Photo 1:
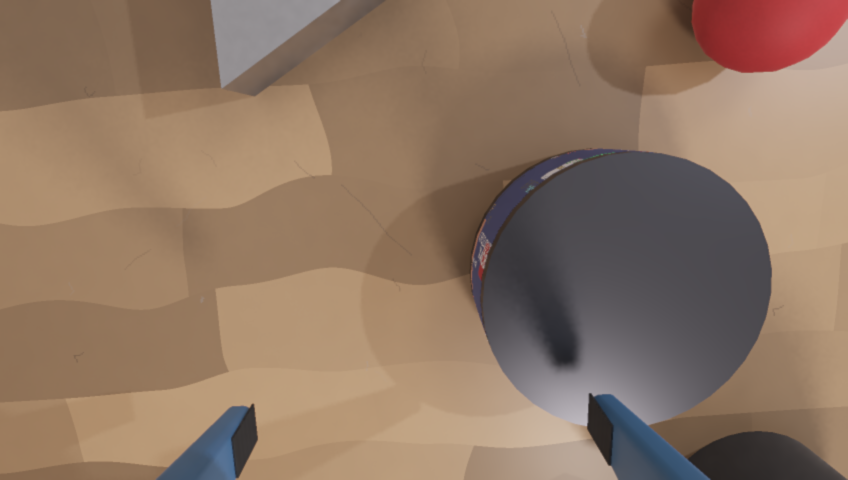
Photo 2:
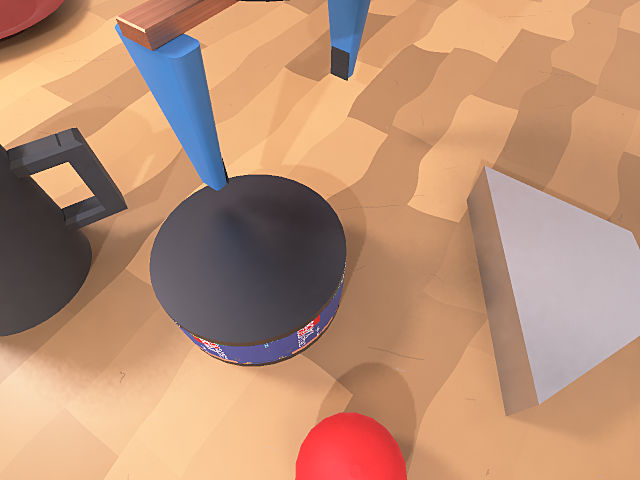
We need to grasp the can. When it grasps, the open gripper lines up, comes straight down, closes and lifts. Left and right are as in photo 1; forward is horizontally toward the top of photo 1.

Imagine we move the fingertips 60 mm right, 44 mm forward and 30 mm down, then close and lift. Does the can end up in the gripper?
Yes.
